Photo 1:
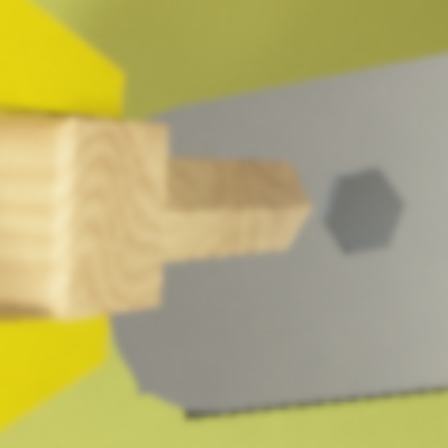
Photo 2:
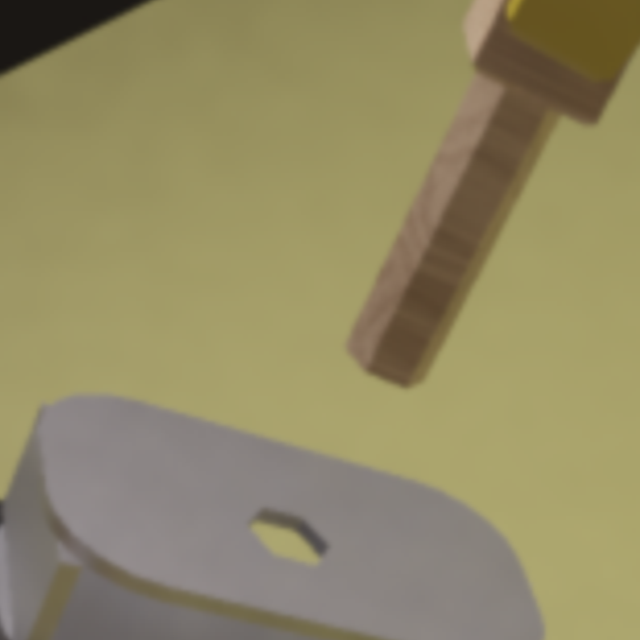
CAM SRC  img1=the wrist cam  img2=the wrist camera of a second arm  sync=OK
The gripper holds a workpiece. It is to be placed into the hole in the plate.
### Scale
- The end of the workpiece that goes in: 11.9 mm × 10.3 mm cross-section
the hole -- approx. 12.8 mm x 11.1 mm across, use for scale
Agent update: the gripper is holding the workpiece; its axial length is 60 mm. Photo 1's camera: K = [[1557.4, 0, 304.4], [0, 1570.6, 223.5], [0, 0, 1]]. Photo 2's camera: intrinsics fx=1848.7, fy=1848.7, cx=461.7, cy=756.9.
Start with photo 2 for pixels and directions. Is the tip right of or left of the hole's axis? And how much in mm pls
0.9 mm right
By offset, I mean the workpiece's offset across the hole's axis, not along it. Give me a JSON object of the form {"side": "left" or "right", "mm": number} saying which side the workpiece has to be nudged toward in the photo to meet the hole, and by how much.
{"side": "left", "mm": 0.9}
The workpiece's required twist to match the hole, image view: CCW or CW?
CCW
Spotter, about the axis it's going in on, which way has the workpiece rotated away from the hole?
Clockwise
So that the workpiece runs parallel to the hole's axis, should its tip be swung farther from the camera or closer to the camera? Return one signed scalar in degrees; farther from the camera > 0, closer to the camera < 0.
3
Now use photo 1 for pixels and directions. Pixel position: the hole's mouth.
x=361, y=210
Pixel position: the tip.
x=266, y=204
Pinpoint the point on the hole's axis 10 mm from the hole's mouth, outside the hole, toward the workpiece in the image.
x=335, y=208
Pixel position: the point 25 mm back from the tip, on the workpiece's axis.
x=169, y=207
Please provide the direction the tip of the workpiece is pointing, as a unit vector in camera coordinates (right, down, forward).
[0.38, -0.02, 0.92]
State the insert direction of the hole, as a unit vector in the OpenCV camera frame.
[0.38, 0.02, 0.92]
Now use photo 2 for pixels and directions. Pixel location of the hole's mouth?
x=289, y=535
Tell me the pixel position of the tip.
x=384, y=364
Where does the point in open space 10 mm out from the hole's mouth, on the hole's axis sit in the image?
x=317, y=480
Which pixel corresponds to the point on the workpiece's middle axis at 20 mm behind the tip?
x=450, y=232
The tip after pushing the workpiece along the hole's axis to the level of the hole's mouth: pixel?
x=295, y=537
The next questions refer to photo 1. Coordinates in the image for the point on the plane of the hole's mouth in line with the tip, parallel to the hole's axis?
x=354, y=212
